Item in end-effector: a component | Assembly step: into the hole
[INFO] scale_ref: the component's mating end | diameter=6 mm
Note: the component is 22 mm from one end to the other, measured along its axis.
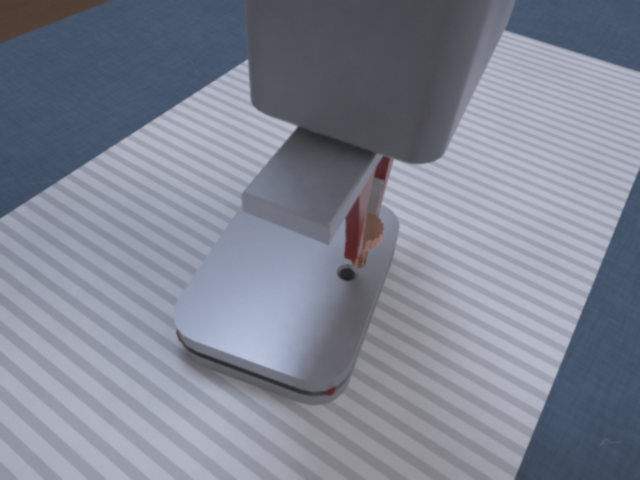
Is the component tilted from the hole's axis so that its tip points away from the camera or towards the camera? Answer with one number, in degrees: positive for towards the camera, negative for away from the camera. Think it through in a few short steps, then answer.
Tip at [358, 262]
20 mm back along its center line: [364, 230]
If it were straight, that would be at [362, 229]
The difference has a component of 0.6 px towards the camera
At about 1.96 px/mm, that's 0.6 / 1.96 = 0.3 mm
Its upper end leans asin(0.3 / 20) = 1° that way, so its tip points away from the camera
Answer: -1
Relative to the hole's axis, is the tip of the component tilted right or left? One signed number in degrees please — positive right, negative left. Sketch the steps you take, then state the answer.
Tip at [358, 262]
20 mm back along its center line: [364, 230]
If it were straight, that would be at [362, 229]
The difference has a component of 1.4 px right
At about 2.67 px/mm, that's 1.4 / 2.67 = 0.5 mm
Its upper end leans asin(0.5 / 20) = 1° that way, so its tip points left
Answer: -1
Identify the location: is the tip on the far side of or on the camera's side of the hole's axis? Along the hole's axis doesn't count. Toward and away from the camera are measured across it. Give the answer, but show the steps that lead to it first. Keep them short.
Tip at [358, 262], hole at [347, 272]
Gap along the axis ≈ 5.6 mm
Pushed straight in, it lands at [357, 271]
Its miss has a component of 2.5 px away from the camera
Scale that way ≈ 1.91 px/mm
Offset = 2.5 / 1.91 = 1.3 mm
Answer: Far side
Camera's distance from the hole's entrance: 21.0 cm
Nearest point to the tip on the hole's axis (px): [348, 264]
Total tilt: 2°
